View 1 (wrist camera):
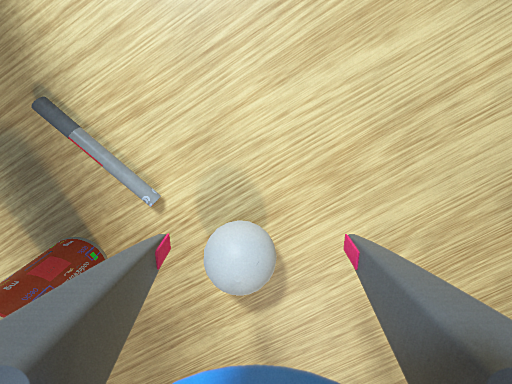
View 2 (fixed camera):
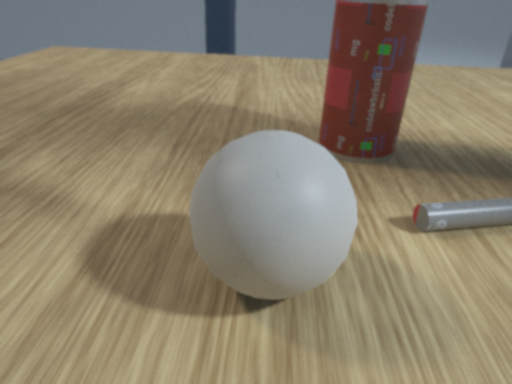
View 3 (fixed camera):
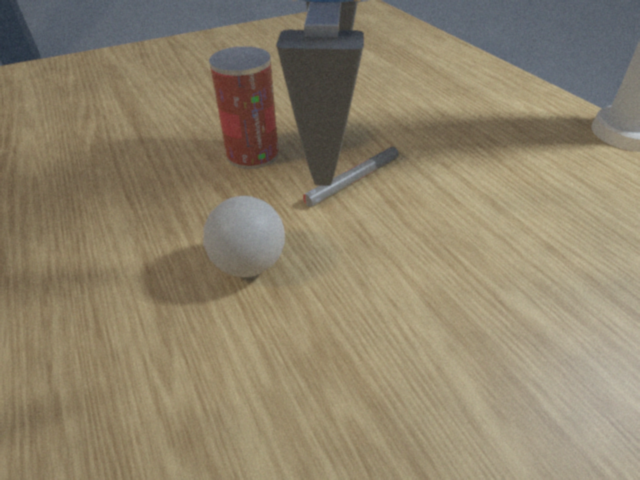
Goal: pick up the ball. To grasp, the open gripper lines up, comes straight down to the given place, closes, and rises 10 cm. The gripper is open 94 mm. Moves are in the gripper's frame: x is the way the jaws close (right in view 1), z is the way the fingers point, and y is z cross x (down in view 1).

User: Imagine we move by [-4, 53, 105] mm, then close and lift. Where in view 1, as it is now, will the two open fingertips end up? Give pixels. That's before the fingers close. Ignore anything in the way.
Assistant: [203, 238] and [301, 239]

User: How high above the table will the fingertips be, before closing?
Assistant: 42 mm

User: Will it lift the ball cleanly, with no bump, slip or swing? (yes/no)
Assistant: no

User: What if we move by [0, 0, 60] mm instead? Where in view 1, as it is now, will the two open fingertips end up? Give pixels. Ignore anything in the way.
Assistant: [194, 203] and [320, 203]

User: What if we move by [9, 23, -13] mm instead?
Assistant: [184, 291] and [364, 292]

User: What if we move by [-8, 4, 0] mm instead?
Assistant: [156, 247] and [328, 248]

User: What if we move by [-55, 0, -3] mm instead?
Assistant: [65, 243] and [241, 243]
